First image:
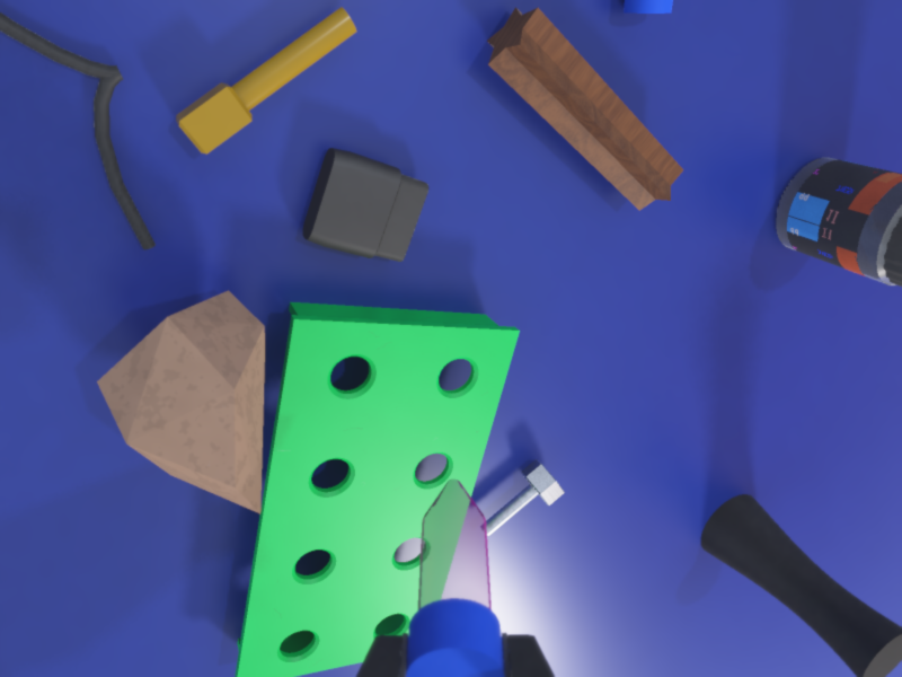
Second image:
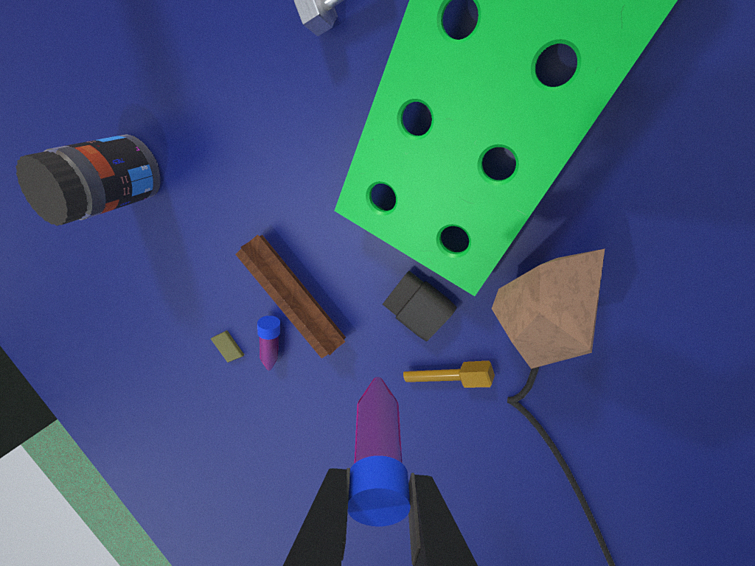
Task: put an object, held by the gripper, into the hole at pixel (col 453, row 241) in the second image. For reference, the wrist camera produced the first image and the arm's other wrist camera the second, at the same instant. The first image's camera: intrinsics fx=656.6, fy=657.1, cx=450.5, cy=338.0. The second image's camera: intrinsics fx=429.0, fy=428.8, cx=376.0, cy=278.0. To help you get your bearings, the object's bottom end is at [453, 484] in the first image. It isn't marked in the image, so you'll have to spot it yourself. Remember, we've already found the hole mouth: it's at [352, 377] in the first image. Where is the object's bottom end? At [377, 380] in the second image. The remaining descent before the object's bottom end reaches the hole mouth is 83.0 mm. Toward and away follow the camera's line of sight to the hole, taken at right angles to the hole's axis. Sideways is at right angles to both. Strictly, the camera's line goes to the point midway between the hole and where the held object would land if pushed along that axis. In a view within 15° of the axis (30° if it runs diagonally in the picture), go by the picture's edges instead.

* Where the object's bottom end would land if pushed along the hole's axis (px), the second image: [448, 275]
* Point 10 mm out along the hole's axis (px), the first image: [361, 391]
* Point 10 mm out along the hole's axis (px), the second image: [447, 249]
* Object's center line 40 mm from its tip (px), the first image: [455, 652]

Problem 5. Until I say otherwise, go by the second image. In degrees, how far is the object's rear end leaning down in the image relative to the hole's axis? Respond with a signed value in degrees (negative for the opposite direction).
1

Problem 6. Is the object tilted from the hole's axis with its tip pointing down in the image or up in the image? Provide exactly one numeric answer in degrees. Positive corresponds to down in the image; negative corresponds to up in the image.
-1

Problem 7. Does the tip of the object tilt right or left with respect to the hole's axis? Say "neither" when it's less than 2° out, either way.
Left

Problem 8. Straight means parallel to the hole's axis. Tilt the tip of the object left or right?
Right
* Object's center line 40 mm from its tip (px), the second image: [378, 490]

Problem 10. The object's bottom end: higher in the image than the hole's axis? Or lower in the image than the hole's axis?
Lower

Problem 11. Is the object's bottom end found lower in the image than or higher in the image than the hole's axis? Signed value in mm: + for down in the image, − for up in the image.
18.3
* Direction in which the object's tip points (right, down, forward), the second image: [0.00, -0.50, 0.87]
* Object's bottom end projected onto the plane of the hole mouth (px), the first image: [343, 328]
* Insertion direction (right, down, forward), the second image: [0.42, -0.43, 0.80]

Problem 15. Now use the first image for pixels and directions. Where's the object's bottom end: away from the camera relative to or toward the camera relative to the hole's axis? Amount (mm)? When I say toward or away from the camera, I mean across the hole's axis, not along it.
Toward, 17.2 mm

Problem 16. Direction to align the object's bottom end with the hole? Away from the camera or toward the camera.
Away
